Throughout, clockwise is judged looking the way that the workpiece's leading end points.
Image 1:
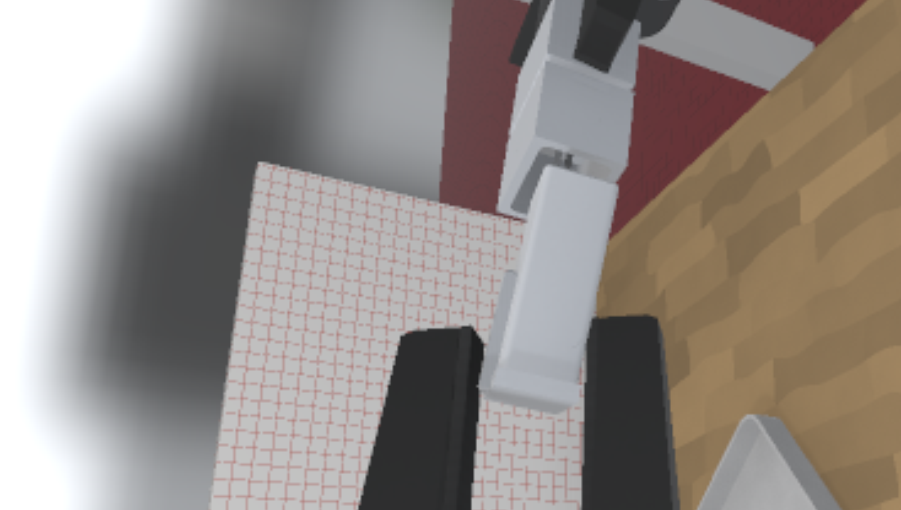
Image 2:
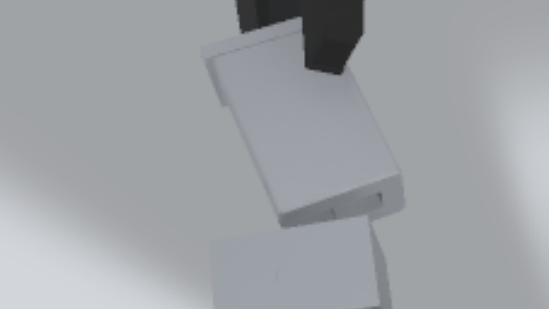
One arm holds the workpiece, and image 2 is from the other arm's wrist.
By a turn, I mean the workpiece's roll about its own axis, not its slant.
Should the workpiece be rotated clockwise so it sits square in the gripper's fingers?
no
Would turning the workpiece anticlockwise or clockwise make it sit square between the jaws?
anticlockwise
